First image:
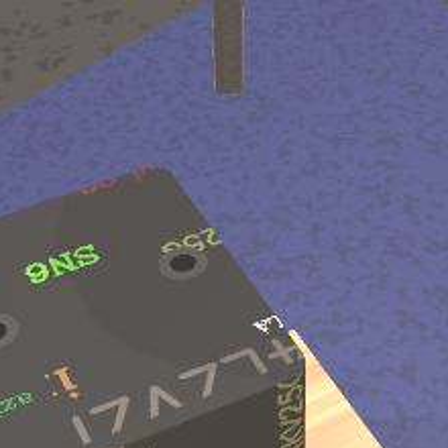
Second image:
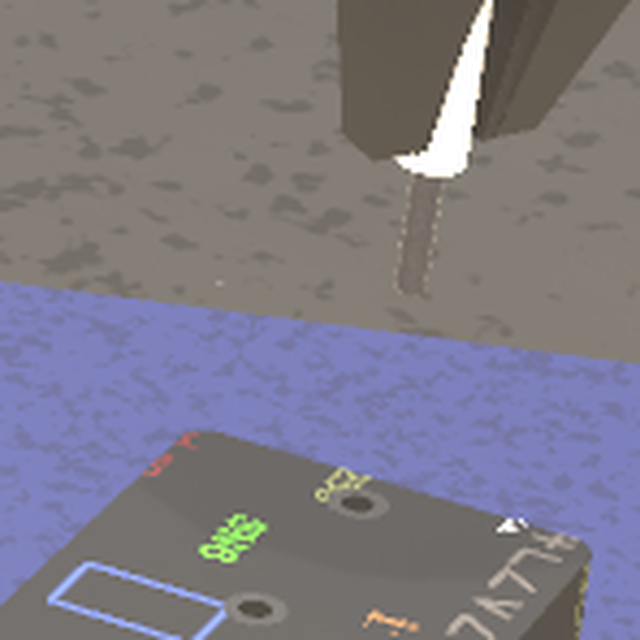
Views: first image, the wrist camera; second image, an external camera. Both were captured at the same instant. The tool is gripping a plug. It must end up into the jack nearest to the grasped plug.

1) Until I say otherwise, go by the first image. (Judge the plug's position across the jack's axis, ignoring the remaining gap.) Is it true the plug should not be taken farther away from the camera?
Yes

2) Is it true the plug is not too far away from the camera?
No

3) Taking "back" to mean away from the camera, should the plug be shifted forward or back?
forward

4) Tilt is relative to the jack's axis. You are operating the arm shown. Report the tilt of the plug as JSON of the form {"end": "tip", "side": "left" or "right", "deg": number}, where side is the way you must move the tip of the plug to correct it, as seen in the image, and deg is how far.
{"end": "tip", "side": "right", "deg": 3}

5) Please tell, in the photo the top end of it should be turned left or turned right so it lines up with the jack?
left

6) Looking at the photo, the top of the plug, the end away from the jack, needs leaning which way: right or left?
left

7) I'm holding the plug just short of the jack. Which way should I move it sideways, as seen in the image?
Left.

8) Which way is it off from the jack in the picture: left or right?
Right
